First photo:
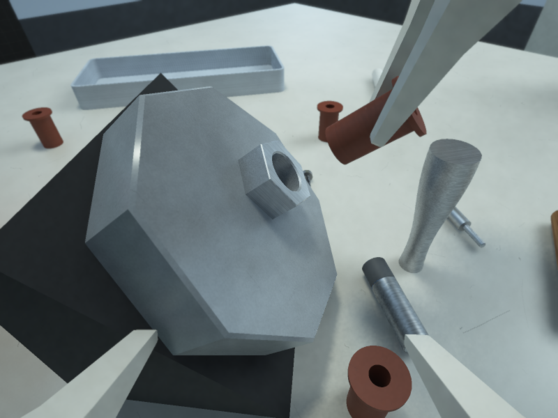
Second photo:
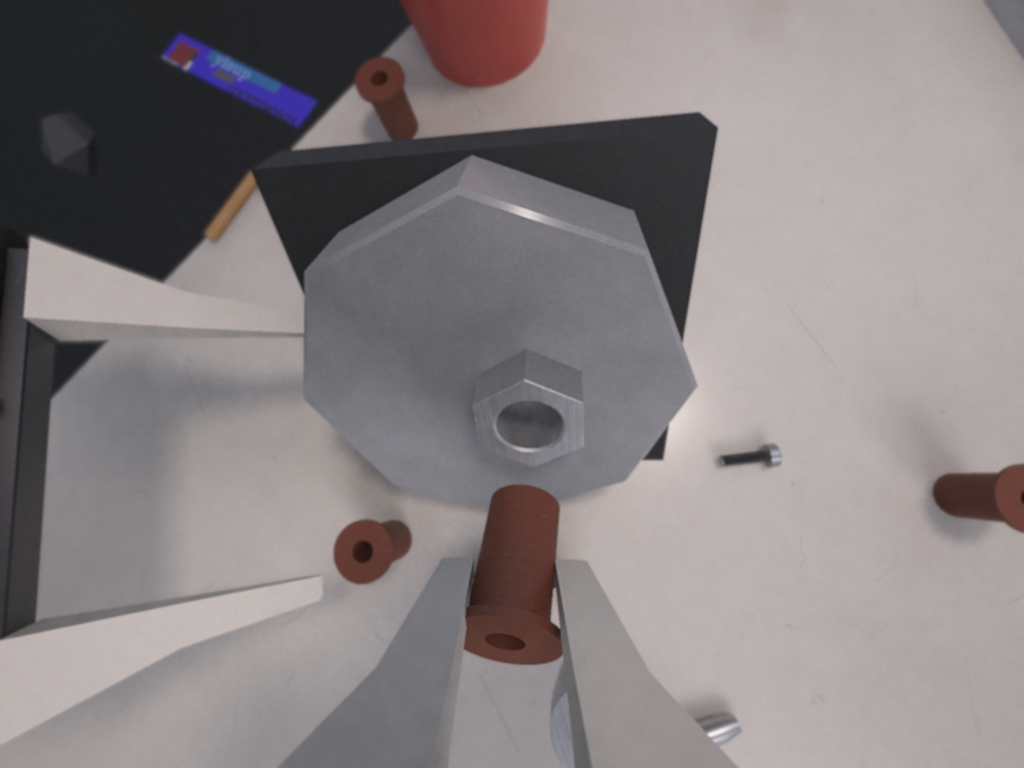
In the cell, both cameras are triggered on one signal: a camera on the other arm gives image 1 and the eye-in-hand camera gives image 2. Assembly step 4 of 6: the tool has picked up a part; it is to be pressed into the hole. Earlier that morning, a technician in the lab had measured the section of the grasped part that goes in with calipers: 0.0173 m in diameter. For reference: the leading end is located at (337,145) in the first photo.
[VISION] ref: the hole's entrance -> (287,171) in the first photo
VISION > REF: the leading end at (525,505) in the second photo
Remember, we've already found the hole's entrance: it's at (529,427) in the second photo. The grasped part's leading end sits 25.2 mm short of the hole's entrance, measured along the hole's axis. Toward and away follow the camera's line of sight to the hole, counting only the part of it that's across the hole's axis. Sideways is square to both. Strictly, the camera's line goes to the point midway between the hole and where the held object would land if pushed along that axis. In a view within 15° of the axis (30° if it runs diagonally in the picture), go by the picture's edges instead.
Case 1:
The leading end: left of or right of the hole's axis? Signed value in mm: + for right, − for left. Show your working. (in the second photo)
Leading end at (525,505), hole at (529,427)
Gap along the axis ≈ 25.2 mm
Pushed straight in, it lands at (528,432)
Its miss has a component of 0.4 px left
Scale that way ≈ 3.48 px/mm
Offset = 0.4 / 3.48 = 0.1 mm
Answer: -0.1
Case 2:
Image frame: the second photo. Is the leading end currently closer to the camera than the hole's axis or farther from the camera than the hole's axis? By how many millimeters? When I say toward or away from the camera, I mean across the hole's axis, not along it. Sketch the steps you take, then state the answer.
The second photo: leading end at (525,505), hole at (529,427)
The first photo: leading end at (337,145), hole at (287,171)
Let g be the gap along the axis, d the offset away from the second photo's camera, and s the offset to the right in the second photo
s ≈ -0.1 mm
In the second photo it looks 19.3 mm out along the axis: 0.71 g + 0.7 d = 19.3
In the first photo it looks 1.9 mm across the axis (down is positive): 0.94 d - 0.35 s = 1.9
Solving: g = 25.2 mm, d = 2.0 mm
Answer: farther, 2.0 mm
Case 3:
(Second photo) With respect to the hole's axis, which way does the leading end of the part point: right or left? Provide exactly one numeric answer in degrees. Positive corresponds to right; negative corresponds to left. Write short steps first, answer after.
Leading end at (525,505)
30 mm back along its center line: (506,632)
If it were straight, that would be at (518,632)
The difference has a component of 12.4 px left
At about 5.02 px/mm, that's 12.4 / 5.02 = 2.5 mm
Its tail end leans asin(2.5 / 30) = 5° that way, so its leading end points right
Answer: 5
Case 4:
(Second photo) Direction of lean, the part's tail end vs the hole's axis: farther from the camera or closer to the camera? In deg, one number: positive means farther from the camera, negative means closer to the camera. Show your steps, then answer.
Leading end at (525,505)
30 mm back along its center line: (506,632)
If it were straight, that would be at (518,632)
The difference has a component of 1.4 px farther from the camera
At about 2.12 px/mm, that's 1.4 / 2.12 = 0.7 mm
Its tail end leans asin(0.7 / 30) = 1° that way, so its leading end points closer to the camera
Answer: 1
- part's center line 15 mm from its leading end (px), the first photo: (370,127)
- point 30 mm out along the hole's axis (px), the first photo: (344,135)
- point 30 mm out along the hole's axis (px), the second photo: (524,517)
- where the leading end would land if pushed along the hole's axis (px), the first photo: (290,174)
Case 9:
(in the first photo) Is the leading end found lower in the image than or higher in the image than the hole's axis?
lower
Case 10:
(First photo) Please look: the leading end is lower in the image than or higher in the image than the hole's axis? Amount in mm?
lower, 1.9 mm
